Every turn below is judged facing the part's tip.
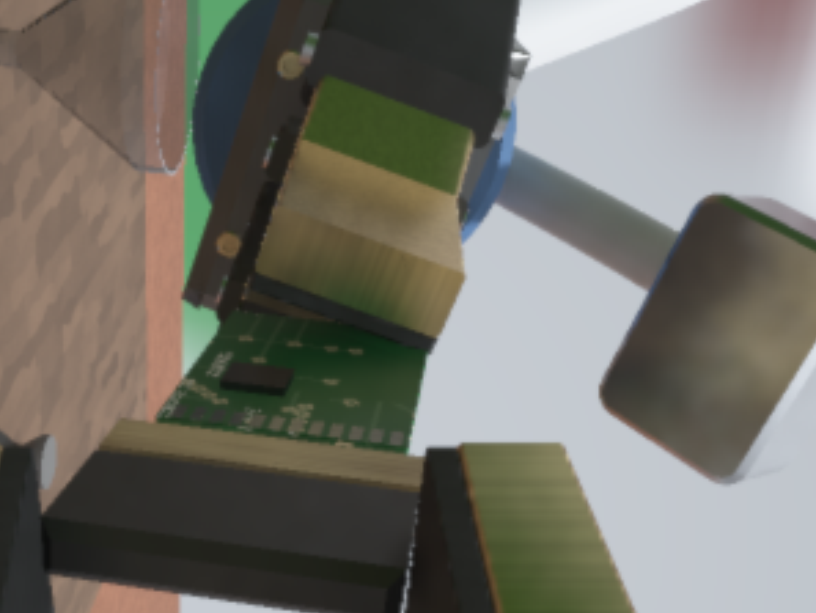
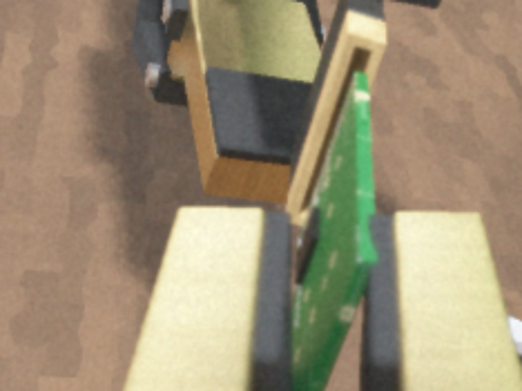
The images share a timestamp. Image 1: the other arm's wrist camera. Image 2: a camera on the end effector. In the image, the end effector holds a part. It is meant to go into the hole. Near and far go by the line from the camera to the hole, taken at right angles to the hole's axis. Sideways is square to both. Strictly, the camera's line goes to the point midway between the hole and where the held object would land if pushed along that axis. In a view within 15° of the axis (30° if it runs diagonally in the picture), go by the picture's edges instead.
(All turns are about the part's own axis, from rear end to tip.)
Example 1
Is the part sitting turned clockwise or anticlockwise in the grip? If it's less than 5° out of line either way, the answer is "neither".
anticlockwise
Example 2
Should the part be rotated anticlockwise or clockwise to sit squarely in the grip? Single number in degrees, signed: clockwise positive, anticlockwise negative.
16
